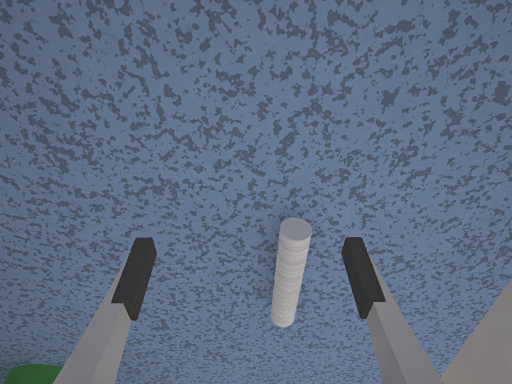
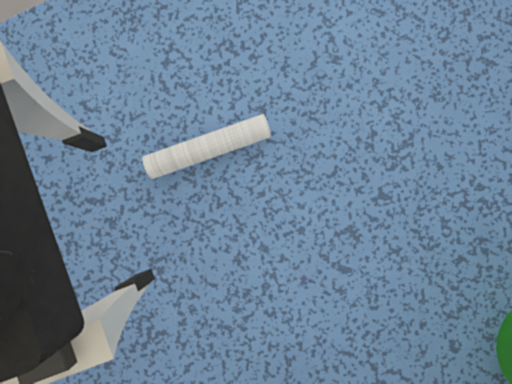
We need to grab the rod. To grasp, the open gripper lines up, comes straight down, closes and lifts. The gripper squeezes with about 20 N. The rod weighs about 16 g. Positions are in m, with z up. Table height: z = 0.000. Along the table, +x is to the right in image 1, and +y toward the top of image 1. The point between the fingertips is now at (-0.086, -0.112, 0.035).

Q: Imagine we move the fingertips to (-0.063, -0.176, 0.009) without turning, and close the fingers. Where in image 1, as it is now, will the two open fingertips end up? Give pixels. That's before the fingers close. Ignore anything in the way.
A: (225, 283) and (351, 282)

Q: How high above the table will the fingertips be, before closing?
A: 0.009 m

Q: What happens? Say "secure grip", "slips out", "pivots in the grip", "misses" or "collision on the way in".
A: secure grip
